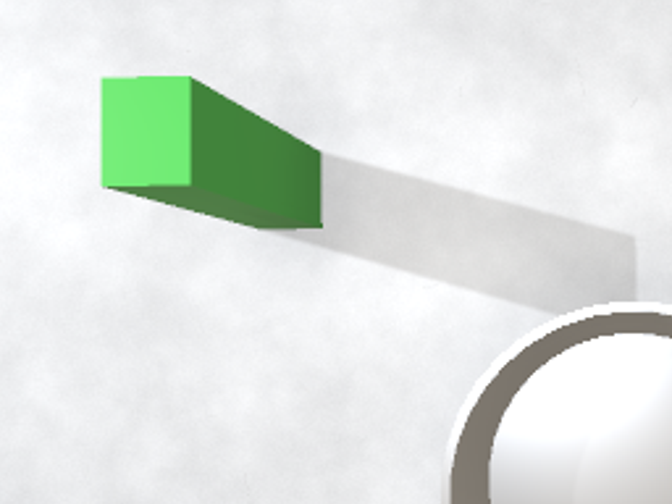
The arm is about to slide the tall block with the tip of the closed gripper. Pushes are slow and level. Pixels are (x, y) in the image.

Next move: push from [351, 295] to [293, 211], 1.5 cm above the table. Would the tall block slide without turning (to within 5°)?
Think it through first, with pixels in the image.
In the image, it goes mostly up.
The center of mass is at [231, 166]. Projected to the push's height, it's at [274, 183].
The push's line passes through the center of mass.
Pushing up, through the center of mass, slides it with almost no turn.
Answer: Yes
